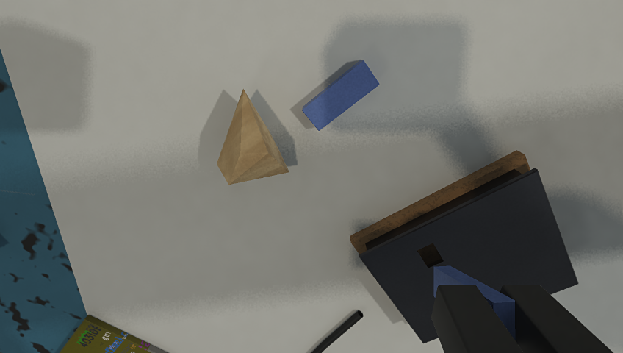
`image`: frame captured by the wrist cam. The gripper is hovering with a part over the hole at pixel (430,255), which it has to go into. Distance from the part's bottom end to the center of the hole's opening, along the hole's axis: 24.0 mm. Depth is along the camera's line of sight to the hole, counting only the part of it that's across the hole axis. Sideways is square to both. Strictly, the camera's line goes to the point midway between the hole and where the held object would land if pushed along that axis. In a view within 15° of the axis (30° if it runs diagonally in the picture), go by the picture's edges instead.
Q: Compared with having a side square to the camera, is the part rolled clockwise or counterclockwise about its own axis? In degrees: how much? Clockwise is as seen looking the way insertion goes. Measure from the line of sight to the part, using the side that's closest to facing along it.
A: counterclockwise, 34°

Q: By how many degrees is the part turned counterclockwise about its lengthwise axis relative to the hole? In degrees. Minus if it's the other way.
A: -34

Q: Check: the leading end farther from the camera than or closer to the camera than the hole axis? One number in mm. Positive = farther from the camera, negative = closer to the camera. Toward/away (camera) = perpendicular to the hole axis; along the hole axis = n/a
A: -11.9

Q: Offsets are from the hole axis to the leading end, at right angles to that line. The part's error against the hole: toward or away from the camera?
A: Toward

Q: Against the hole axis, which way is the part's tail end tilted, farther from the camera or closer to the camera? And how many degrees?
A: closer, 18°

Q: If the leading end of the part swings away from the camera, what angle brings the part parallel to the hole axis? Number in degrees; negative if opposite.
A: -18

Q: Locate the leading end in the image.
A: (441, 281)

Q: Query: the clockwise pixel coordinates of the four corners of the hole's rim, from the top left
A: (416, 250), (433, 243), (443, 261), (428, 268)

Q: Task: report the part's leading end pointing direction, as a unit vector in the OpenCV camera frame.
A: [-0.11, -0.01, 0.99]

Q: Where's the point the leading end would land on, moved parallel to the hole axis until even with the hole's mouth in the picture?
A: (418, 236)
